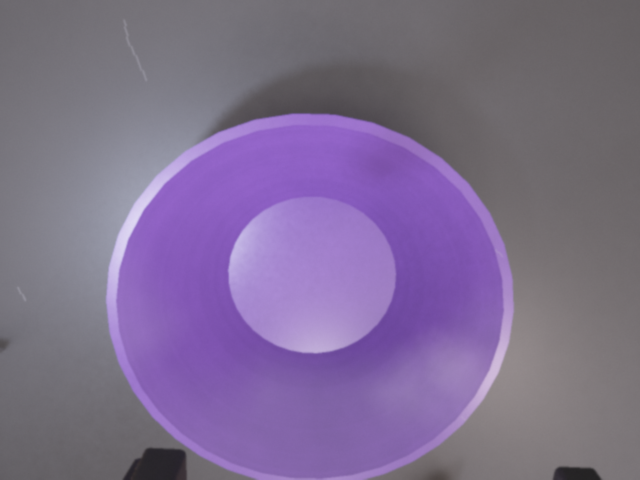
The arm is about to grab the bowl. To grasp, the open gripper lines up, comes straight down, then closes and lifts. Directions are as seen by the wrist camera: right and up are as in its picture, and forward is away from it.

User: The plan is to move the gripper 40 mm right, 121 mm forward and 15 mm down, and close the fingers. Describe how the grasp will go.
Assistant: It swings in the fingers, since they grip too far from its center of mass.

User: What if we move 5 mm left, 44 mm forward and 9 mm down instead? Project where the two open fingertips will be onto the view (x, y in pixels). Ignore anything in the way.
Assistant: [209, 432] and [456, 443]

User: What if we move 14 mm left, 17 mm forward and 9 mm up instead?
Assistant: [141, 392] and [449, 406]

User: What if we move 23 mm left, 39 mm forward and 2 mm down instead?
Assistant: [140, 411] and [396, 422]

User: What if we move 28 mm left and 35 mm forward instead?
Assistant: [111, 408] and [376, 420]
